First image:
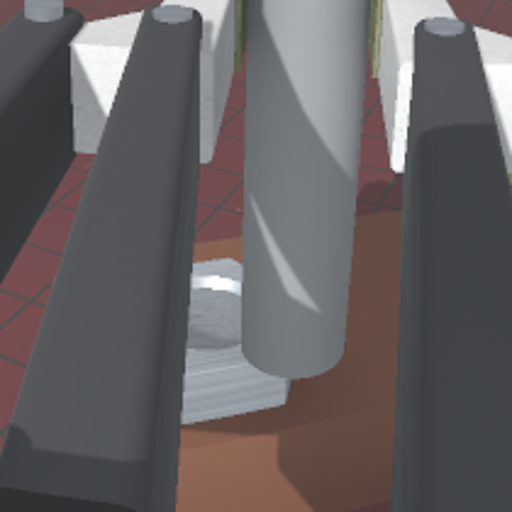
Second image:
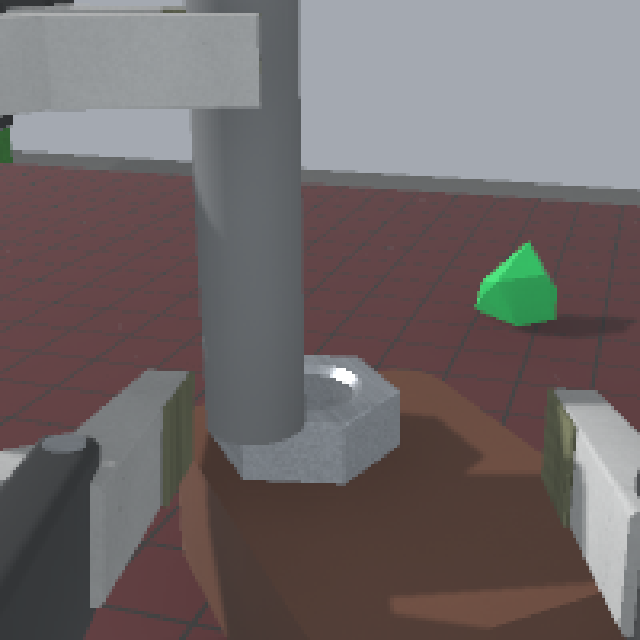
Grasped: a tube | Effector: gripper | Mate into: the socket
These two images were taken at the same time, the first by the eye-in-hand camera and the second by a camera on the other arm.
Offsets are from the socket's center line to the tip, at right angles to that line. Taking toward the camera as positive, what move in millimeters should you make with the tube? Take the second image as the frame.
-16 mm
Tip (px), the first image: x=292, y=345
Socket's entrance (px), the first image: x=207, y=311
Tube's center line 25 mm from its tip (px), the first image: x=298, y=236
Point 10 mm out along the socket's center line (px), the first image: x=206, y=270
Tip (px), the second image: x=256, y=422
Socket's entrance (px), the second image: x=304, y=386
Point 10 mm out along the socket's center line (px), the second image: x=303, y=341
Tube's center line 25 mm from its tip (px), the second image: x=251, y=298
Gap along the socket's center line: 0 mm
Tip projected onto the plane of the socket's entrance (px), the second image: x=256, y=422
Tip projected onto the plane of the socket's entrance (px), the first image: x=292, y=346
